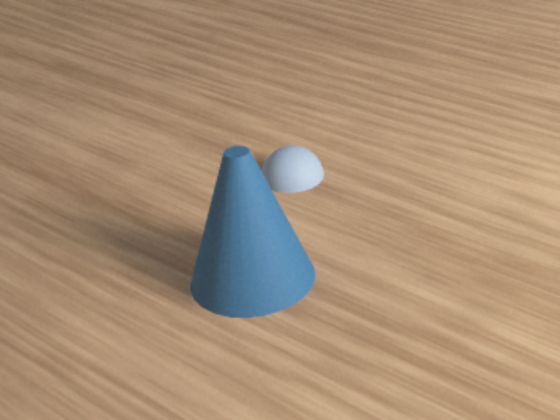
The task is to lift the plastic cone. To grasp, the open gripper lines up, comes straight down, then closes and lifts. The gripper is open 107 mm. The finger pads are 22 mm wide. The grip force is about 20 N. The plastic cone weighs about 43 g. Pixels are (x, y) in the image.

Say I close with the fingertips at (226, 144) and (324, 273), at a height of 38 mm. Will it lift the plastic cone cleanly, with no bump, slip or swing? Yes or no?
Yes
